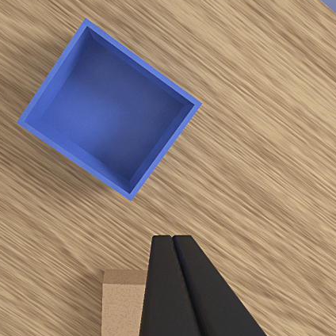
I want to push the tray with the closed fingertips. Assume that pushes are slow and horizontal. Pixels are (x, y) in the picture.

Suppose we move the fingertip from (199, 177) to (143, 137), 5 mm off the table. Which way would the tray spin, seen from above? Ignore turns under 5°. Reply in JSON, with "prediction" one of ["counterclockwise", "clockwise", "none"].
{"prediction": "none"}
